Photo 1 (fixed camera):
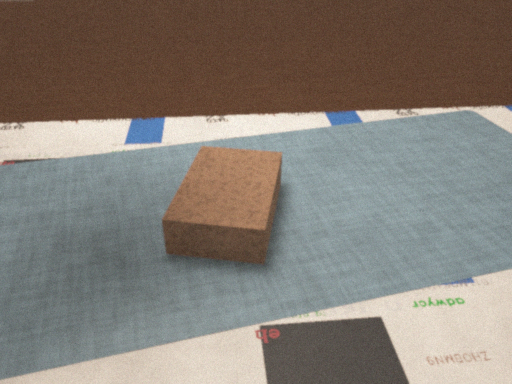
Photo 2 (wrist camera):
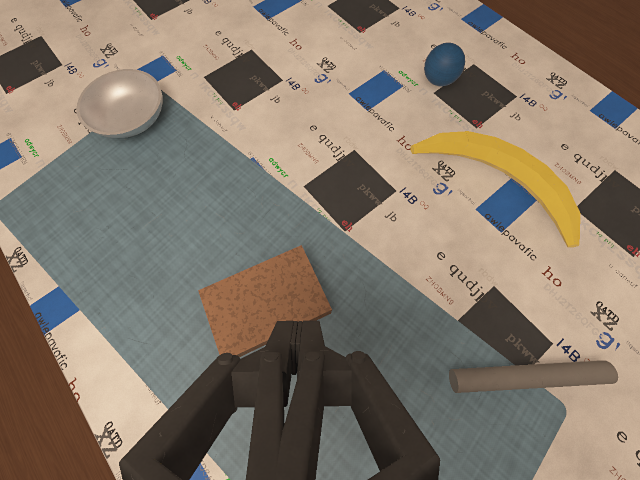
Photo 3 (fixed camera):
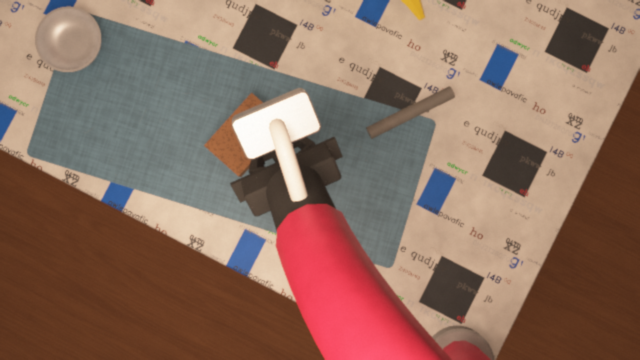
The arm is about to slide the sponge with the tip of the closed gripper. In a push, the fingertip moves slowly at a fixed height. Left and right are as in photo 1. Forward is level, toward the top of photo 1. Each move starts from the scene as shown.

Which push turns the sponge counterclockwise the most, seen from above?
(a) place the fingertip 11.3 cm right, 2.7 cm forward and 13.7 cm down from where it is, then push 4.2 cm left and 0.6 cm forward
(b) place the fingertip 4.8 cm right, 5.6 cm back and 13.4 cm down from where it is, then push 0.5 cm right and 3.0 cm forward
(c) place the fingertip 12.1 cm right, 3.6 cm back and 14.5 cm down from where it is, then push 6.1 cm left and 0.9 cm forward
(a)

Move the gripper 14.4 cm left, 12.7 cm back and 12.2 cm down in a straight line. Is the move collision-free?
Yes.

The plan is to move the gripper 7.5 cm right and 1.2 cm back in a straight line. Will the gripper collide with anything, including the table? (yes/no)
no
